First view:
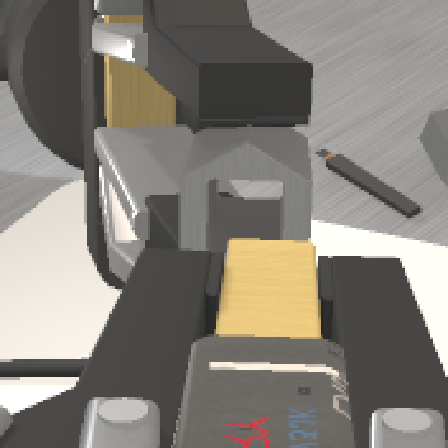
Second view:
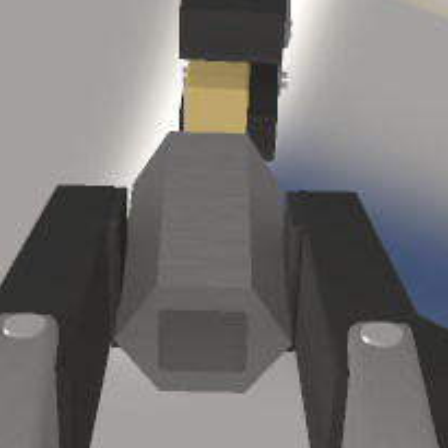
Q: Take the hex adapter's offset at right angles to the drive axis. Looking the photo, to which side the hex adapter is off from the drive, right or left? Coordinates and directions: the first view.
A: Left
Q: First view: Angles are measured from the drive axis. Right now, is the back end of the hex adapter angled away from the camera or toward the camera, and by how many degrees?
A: Away from the camera, 3 degrees
